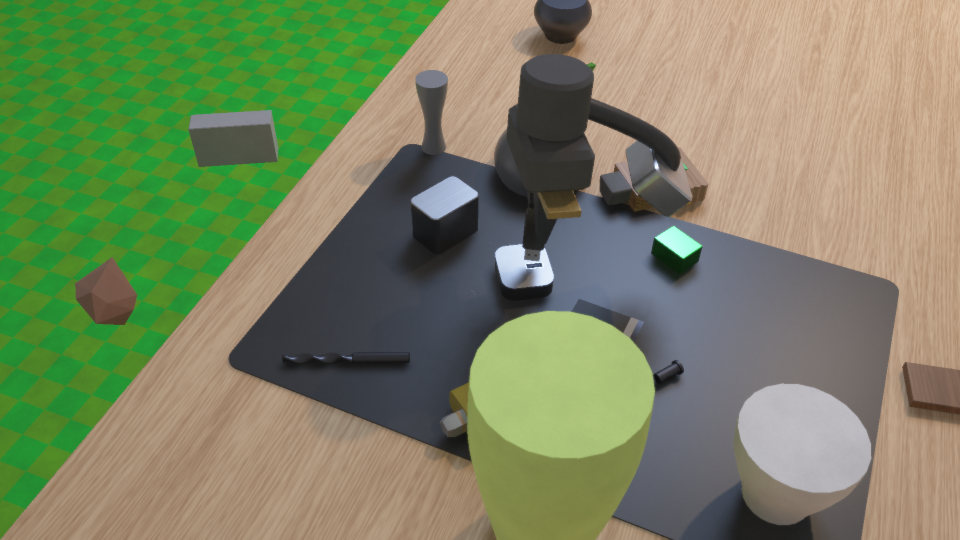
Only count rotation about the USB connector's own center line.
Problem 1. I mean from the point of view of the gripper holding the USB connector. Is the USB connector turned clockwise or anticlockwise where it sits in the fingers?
clockwise
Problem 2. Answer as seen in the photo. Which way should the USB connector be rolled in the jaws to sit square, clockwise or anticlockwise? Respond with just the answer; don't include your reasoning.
anticlockwise
